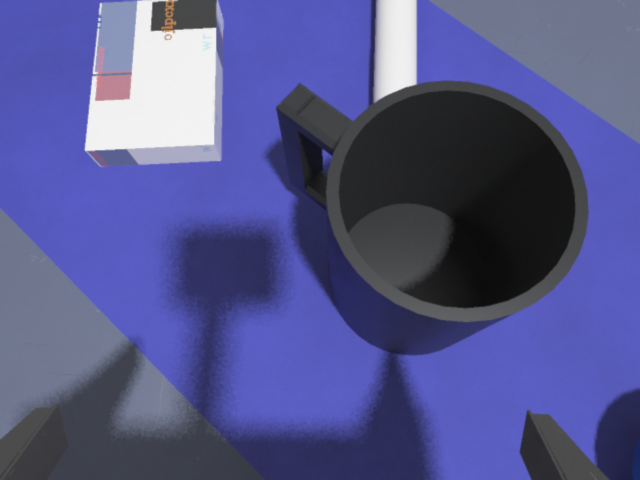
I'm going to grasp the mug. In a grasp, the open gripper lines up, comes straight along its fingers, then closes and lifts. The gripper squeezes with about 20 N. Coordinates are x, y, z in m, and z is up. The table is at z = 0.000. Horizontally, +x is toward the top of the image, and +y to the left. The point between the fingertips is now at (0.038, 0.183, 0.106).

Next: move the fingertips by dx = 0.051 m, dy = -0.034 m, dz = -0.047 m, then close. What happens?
It's held firmly, and lifts cleanly.

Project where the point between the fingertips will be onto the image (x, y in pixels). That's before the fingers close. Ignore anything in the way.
(405, 260)

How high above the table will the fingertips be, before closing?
0.060 m

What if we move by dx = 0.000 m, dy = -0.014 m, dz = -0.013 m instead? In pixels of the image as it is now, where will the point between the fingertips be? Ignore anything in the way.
(350, 426)
